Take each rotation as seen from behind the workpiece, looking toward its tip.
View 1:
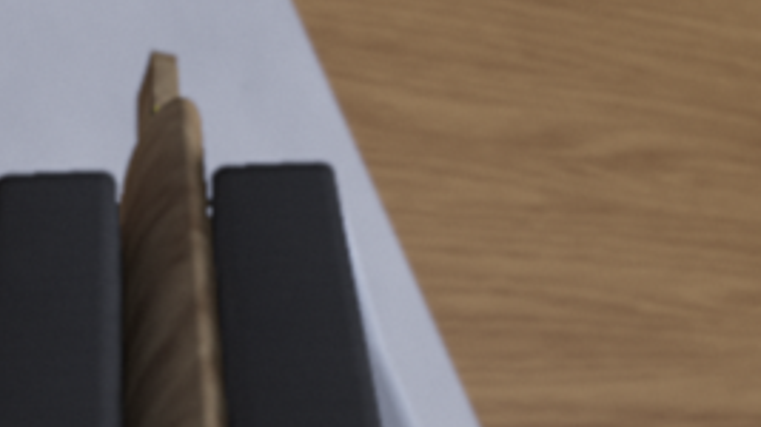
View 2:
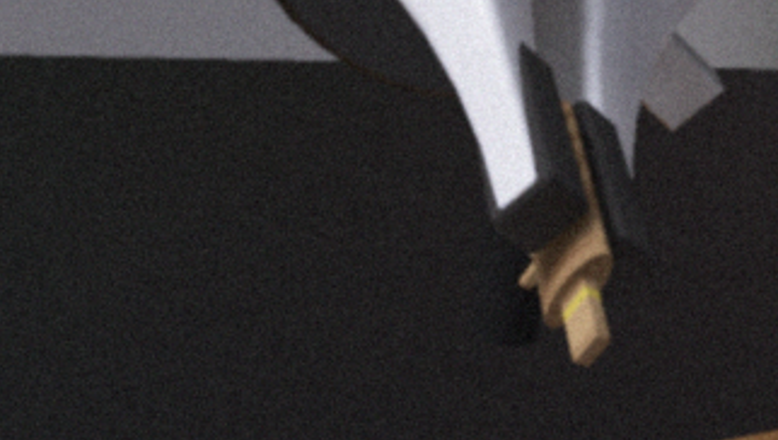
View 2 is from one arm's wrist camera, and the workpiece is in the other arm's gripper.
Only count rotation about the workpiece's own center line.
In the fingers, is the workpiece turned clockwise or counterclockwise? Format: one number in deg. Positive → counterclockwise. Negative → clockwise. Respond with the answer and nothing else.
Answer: -17
